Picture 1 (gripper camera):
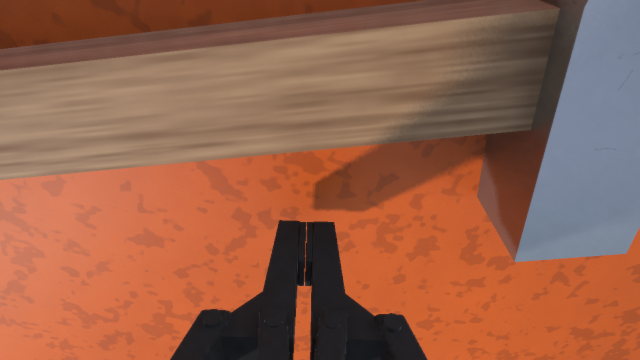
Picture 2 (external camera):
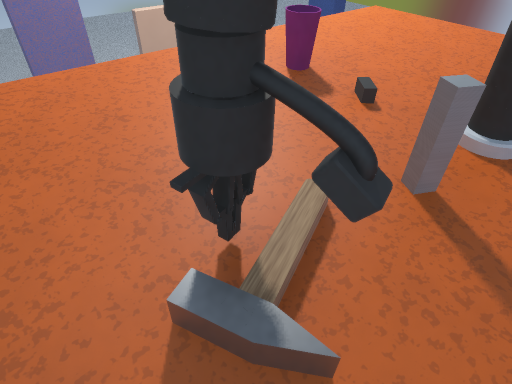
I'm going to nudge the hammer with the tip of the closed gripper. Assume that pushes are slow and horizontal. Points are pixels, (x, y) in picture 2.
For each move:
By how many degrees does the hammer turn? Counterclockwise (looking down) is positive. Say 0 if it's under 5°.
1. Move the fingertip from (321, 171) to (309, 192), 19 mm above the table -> 0
